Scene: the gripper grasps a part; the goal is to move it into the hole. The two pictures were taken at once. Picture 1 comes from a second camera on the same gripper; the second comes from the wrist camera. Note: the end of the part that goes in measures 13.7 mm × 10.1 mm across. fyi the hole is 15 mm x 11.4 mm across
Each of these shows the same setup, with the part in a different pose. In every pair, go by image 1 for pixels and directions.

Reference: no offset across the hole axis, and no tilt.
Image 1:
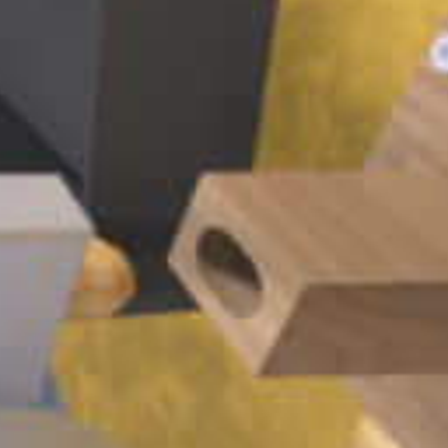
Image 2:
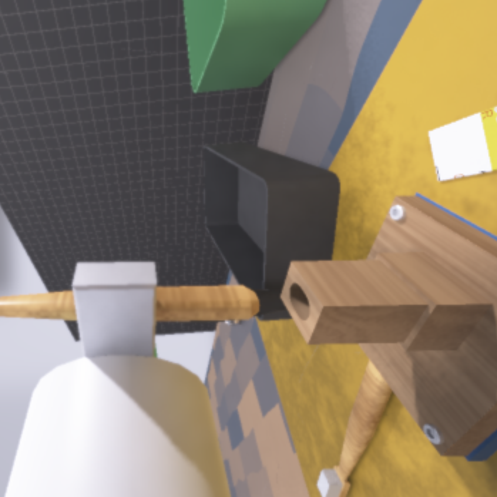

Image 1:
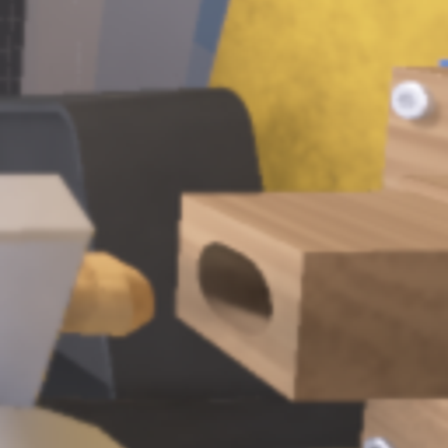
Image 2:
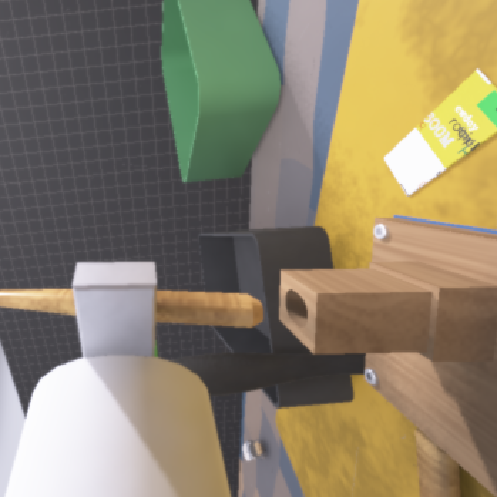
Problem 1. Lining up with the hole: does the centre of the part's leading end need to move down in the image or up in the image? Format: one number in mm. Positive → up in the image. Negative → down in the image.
0.8
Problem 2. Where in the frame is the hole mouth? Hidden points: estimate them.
(232, 287)

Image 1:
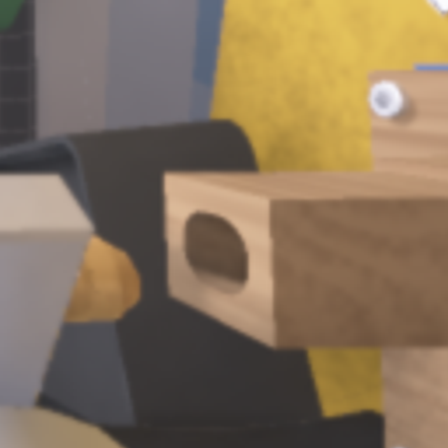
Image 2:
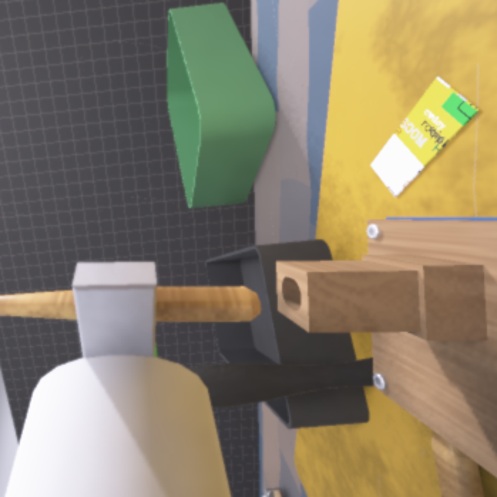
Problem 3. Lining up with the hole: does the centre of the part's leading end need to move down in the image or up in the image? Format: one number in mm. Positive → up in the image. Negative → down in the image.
3.5
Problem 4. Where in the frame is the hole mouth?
(213, 251)

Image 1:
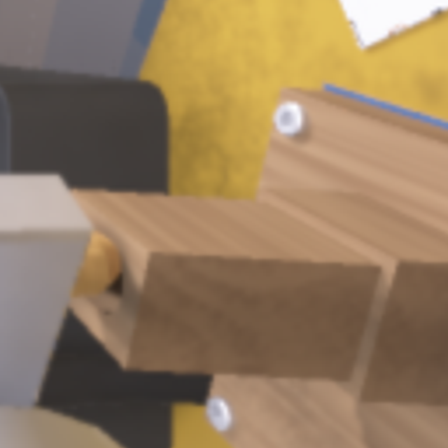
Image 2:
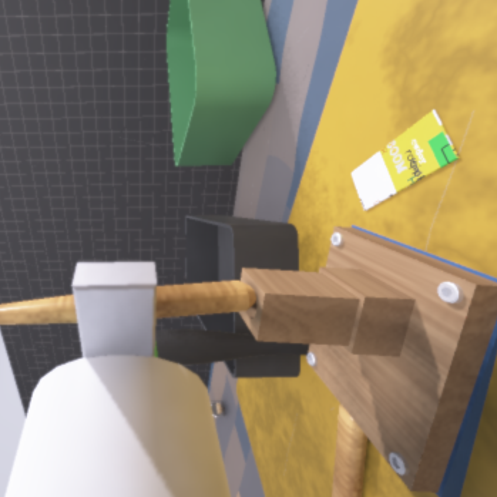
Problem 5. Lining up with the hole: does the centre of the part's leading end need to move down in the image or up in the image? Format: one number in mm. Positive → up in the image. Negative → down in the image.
-3.0
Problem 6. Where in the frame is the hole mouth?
(96, 272)
